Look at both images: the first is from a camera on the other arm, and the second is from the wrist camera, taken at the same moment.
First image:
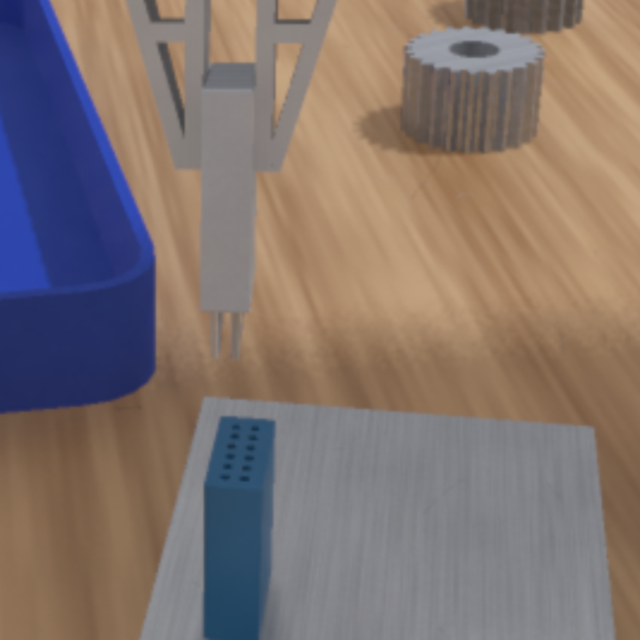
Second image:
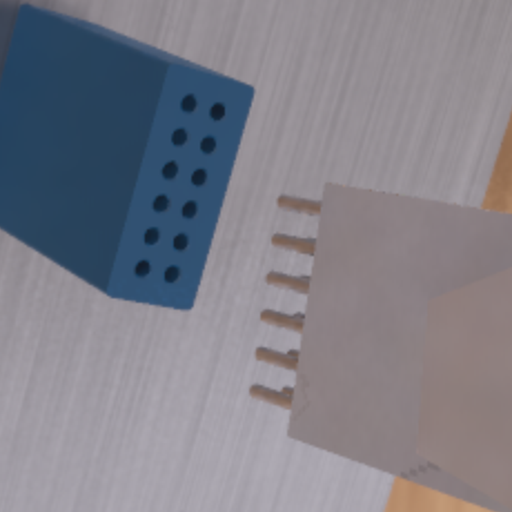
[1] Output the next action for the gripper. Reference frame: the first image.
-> Tilt the held pin connector's back end 9° closer to the camera, pivoting on its leading end. Twist it 4° clockwise, as seen from its back end. Shift the held pin connector 1.9 mm right and 2.9 mm farther from the camera. Then guide it straight in.
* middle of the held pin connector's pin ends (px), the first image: (227,340)
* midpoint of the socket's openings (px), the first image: (240,451)
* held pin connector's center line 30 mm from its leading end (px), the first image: (230,110)
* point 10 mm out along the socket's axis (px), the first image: (241,386)
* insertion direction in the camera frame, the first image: [0.04, 0.89, 0.45]
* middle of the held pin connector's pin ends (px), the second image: (284,299)
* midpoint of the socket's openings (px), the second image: (181,191)
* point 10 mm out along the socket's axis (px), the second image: (251,226)
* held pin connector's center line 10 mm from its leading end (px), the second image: (373,322)
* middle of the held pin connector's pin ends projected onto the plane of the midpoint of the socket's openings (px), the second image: (152,226)
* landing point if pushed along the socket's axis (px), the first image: (226,462)
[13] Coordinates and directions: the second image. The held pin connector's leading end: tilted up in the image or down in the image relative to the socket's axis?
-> down
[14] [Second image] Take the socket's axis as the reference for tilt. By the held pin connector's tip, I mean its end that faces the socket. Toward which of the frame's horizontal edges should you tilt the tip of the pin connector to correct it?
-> Toward the top edge
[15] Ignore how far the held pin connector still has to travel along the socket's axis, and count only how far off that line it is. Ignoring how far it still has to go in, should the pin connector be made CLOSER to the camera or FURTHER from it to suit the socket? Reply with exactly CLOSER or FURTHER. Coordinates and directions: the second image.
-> FURTHER
